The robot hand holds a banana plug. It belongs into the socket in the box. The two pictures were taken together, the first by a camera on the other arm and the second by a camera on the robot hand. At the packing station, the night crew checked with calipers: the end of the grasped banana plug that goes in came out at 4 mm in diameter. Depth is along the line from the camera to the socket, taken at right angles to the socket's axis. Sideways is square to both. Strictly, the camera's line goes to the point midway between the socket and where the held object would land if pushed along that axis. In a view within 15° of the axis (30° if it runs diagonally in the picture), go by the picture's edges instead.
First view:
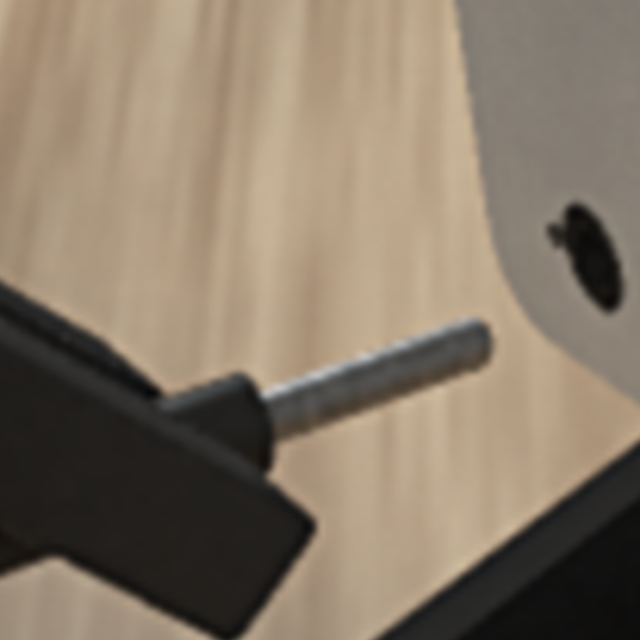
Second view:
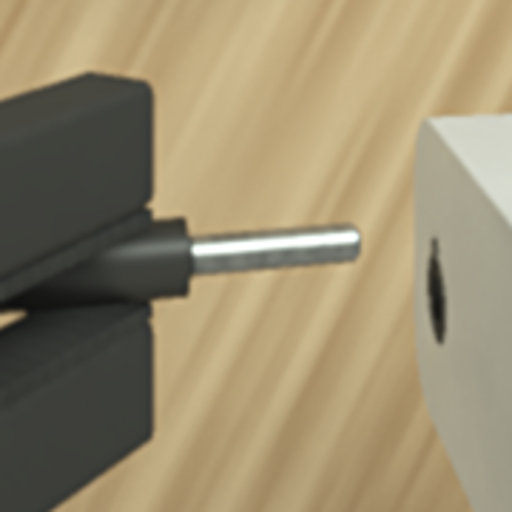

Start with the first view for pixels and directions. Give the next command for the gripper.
Swing the banana plug's tail end 5.2° down in the image and 2.6° farther from the camera, pivoting on its tip. Move the banana plug 2 mm up in the image and 6 mm closer to the camera. Then push it straight in.
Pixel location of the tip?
(485, 338)
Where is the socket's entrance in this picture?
(593, 257)
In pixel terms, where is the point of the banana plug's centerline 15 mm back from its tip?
(291, 409)
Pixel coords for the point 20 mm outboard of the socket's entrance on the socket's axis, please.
(341, 376)
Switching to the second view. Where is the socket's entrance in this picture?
(436, 298)
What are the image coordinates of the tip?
(357, 241)
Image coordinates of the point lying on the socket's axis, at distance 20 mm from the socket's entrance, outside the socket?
(239, 310)
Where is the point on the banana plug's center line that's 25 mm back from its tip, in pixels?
(115, 262)
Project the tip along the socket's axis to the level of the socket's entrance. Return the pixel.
(425, 238)
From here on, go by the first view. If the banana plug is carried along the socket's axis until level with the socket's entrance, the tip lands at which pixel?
(572, 297)
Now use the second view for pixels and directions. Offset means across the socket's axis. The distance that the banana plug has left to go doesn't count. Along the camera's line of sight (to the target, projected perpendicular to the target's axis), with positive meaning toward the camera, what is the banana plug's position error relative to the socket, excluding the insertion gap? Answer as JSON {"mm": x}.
{"mm": -3}
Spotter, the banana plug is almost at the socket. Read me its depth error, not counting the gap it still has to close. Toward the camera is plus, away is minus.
-3 mm
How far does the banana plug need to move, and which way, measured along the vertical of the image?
6 mm toward the bottom
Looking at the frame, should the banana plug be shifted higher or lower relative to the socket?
Lower
